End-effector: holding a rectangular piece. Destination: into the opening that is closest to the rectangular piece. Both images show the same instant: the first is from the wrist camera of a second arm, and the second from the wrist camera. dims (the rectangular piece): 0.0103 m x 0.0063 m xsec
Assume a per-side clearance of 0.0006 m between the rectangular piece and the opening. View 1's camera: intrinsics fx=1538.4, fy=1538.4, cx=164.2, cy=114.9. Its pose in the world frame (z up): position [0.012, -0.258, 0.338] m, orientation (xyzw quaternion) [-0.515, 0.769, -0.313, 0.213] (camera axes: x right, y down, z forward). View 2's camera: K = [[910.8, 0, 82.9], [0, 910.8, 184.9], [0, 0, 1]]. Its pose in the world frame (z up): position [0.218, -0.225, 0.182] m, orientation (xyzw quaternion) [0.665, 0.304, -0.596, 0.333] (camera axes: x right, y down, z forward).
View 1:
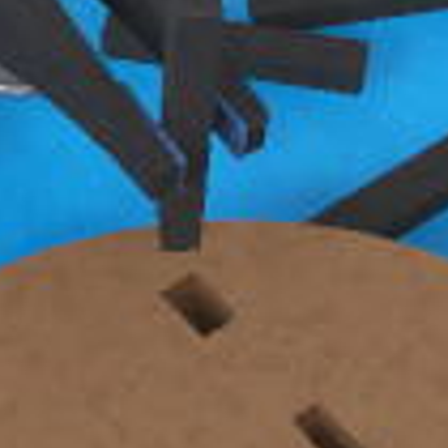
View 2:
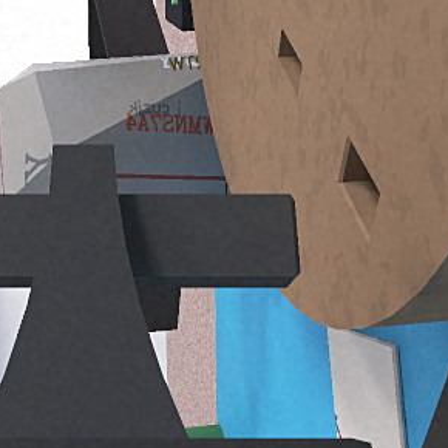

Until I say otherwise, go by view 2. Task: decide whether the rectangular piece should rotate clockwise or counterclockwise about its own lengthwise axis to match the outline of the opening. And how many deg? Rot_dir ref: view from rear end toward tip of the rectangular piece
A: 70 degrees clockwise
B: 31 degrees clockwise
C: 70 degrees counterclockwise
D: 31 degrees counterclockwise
D
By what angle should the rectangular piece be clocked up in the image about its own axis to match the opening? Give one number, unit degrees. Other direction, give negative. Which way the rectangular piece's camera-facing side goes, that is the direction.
+31
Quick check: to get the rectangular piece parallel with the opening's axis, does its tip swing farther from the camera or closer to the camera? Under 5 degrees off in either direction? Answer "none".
none
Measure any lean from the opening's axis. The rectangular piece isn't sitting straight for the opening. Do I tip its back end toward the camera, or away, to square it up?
Toward
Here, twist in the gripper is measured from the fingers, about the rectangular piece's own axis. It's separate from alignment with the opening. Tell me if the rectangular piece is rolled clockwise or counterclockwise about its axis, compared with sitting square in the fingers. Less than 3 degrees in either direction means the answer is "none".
clockwise
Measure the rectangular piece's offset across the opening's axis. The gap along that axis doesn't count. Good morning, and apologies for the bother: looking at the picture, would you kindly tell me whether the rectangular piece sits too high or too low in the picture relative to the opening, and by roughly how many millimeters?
Too low, by 6.1 mm
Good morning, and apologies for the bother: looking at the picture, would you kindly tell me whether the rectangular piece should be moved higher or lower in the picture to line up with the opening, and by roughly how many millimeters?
Higher, by 6.1 mm
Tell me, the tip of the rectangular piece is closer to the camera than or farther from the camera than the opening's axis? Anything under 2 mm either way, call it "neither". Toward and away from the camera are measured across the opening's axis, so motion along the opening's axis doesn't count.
closer
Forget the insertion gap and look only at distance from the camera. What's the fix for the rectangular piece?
Move it away from the camera.
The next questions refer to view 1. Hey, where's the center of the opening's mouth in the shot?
x=199, y=301
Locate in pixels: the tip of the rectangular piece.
x=176, y=226
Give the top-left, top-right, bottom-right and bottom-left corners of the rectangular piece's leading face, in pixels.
x=158, y=204, x=189, y=203, x=195, y=249, x=163, y=250
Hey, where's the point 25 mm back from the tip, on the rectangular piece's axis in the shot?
x=184, y=129
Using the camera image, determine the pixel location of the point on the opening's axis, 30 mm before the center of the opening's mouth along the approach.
x=202, y=177
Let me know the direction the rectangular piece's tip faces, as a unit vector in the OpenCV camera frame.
[-0.04, 0.63, 0.78]
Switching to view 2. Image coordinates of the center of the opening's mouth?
x=357, y=188
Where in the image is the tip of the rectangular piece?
x=293, y=241
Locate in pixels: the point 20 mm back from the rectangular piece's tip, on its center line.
x=131, y=241
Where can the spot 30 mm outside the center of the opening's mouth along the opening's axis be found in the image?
x=129, y=206
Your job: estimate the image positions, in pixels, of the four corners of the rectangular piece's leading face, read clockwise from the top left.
x=294, y=200, x=300, y=272, x=291, y=282, x=286, y=213
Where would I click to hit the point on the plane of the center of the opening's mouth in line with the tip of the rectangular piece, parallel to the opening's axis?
x=376, y=234
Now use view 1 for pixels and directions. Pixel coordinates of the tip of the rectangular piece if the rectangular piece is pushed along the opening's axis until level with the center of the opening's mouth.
x=176, y=268
